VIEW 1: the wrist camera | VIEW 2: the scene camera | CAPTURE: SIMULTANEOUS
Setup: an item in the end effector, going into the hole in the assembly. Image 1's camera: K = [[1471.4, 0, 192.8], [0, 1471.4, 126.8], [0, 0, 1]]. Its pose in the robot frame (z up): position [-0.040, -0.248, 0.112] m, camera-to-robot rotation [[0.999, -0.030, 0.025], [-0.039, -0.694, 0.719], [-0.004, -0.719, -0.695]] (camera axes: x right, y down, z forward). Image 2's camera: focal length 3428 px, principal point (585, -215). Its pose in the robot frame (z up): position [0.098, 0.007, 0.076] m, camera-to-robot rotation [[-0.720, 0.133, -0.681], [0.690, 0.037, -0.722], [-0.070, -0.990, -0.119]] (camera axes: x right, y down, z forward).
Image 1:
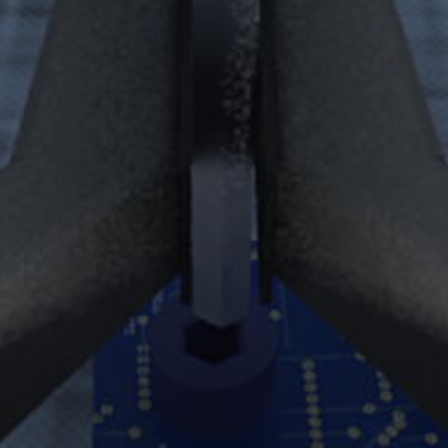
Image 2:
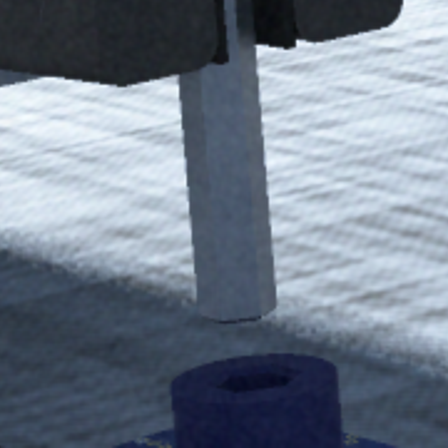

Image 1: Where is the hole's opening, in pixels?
(212, 336)
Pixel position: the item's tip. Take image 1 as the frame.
(221, 304)
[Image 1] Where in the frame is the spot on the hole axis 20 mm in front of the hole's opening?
(213, 172)
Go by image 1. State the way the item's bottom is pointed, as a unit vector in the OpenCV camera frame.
[0.00, 0.72, 0.69]
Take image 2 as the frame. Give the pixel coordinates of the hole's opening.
(254, 378)
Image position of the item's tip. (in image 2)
(238, 314)
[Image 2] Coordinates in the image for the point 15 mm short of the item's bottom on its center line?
(219, 92)
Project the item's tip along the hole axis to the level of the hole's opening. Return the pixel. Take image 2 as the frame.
(243, 379)
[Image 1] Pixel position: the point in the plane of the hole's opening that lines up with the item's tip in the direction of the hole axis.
(220, 338)
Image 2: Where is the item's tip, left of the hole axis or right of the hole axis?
Left
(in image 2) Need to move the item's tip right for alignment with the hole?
Yes
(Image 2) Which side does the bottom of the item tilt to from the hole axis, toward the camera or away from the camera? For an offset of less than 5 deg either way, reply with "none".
none
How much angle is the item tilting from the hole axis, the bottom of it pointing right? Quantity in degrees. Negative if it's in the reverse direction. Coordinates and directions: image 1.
0.0
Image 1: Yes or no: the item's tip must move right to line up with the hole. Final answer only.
No
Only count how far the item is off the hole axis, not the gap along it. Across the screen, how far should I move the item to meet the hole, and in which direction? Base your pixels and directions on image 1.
1 mm to the left
